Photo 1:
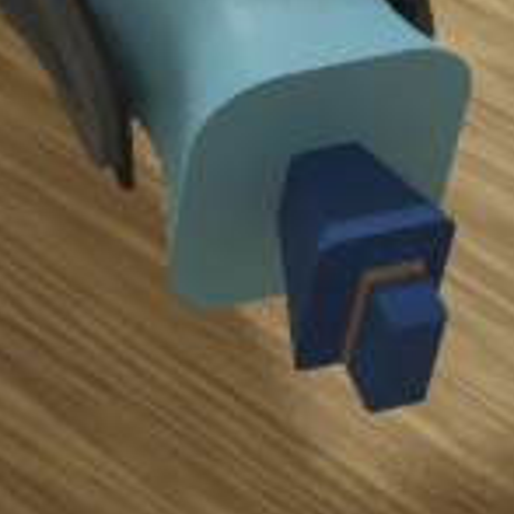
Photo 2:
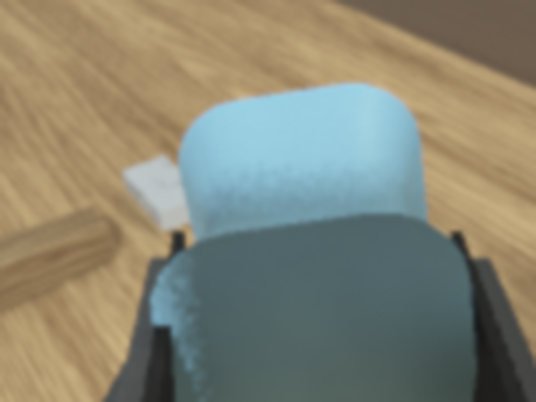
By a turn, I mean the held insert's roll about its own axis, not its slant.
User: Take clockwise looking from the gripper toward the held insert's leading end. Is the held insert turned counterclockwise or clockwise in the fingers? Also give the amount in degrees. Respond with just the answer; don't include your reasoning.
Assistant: counterclockwise, 9°

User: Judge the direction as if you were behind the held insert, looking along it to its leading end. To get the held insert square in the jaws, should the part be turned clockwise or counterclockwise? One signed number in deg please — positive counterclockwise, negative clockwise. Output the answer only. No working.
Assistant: -9

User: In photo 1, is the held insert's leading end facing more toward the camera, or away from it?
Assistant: toward
